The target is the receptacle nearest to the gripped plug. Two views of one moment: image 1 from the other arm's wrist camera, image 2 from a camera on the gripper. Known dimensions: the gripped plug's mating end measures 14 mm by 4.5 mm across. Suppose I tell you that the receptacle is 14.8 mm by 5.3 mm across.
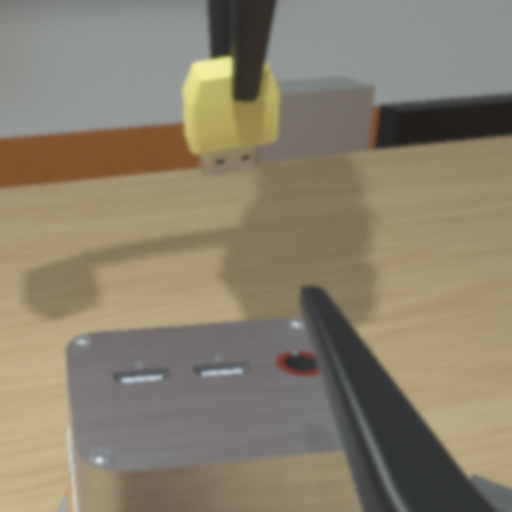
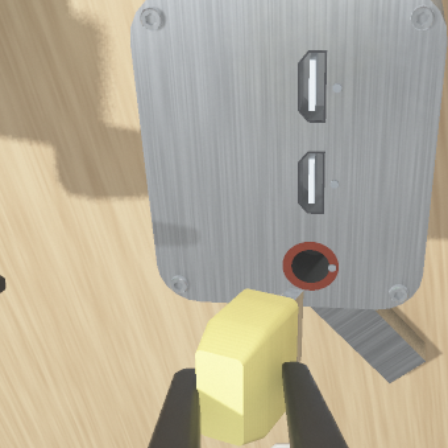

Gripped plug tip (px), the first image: (230, 169)
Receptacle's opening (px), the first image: (222, 369)
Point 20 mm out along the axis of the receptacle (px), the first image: (225, 305)
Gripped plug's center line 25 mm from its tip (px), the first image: (230, 76)
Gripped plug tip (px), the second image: (291, 322)
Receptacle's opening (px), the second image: (311, 183)
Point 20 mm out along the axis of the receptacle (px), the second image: (304, 224)
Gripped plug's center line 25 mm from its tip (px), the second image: (226, 391)
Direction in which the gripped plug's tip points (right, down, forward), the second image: [0.45, -0.46, 0.77]
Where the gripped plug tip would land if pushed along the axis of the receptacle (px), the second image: (314, 183)
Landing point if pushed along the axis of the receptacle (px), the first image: (221, 368)
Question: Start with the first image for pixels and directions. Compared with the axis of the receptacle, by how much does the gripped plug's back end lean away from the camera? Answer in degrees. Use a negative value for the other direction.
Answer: -19
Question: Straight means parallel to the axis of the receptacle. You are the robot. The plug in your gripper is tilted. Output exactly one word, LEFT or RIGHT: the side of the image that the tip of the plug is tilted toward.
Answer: RIGHT
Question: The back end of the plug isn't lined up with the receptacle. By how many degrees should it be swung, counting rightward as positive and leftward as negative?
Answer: +2°
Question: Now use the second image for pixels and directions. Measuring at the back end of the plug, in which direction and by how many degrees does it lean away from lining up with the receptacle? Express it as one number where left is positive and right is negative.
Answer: +19°
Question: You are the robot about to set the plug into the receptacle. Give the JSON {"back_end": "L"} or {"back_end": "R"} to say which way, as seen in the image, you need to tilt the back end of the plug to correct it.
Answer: {"back_end": "R"}
